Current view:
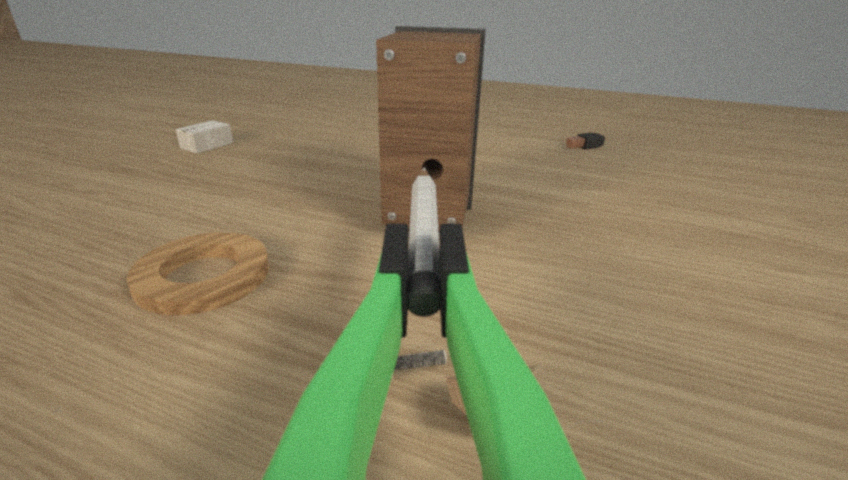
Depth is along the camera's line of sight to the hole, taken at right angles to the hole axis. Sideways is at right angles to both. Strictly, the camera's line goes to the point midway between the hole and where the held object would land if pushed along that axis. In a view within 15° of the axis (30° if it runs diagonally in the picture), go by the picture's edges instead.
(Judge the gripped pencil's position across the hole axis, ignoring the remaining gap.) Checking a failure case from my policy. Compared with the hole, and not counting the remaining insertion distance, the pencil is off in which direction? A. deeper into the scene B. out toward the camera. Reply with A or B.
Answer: B
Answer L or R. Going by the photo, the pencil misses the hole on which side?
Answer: L
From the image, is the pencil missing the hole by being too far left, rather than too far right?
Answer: Yes
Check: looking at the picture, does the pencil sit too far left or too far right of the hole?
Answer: Too far left
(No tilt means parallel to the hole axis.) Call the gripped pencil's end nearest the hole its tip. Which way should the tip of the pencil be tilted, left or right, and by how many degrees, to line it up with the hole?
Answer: Right, 8.4 degrees
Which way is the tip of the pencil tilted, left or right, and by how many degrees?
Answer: Left, 8.4 degrees
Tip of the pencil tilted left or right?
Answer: Left
